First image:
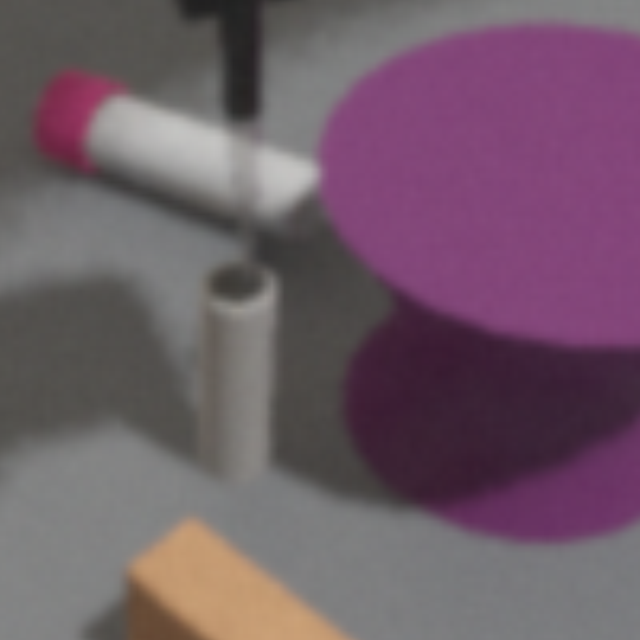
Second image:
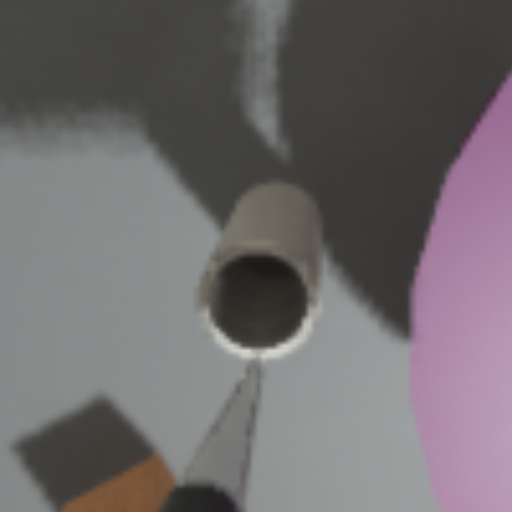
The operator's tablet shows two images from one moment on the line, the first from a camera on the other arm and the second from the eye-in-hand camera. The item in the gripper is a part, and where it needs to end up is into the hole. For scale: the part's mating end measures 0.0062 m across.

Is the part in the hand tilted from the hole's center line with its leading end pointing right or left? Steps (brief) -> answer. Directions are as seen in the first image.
Leading end at (248, 281)
50 mm back along its center line: (241, 51)
If it were straight, that would be at (255, 38)
The difference has a component of 14.3 px left
At about 6.8 px/mm, that's 14.3 / 6.8 = 2.1 mm
Its back end leans asin(2.1 / 50) = 2° that way, so its leading end points right
=> Right
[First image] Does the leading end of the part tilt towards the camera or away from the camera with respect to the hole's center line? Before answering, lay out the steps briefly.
If it were straight, the part would be seen about 46° from end-on
It's seen about 43° from end-on
Its back end leans 46 - 43 = 3° towards the camera, so its leading end points away from the camera
=> Away
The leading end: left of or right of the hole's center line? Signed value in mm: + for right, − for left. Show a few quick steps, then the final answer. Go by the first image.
Leading end at (248, 281), hole at (237, 284)
Gap along the axis ≈ 5.2 mm
Pushed straight in, it lands at (247, 303)
Its miss has a component of 10.5 px right
Scale that way ≈ 5.81 px/mm
Offset = 10.5 / 5.81 = 1.8 mm
=> 1.8
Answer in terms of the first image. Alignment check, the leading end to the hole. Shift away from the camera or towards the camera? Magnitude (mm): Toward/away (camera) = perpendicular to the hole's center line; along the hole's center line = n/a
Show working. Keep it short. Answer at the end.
The first image: leading end at (248, 281), hole at (237, 284)
The second image: leading end at (259, 360), hole at (258, 301)
Let g be the gap along the axis, d the offset away from the first image's camera, and s the offset to the right in the first image
s ≈ 1.8 mm
In the first image it looks 0.5 mm out along the axis: 0.72 g + 0.69 d = 0.5
In the second image it looks 5.8 mm out along the axis: 0.23 g - 0.97 d + 0.06 s = 5.8
Solving: g = 5.1 mm, d = -4.6 mm
=> Away, 4.6 mm
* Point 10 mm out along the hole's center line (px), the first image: (238, 241)
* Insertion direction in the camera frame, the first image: [0.08, 0.68, 0.73]
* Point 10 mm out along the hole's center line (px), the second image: (253, 324)
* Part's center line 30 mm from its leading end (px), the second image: (217, 475)
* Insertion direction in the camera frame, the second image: [-0.06, -0.23, 0.97]
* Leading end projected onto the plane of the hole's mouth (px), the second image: (261, 347)
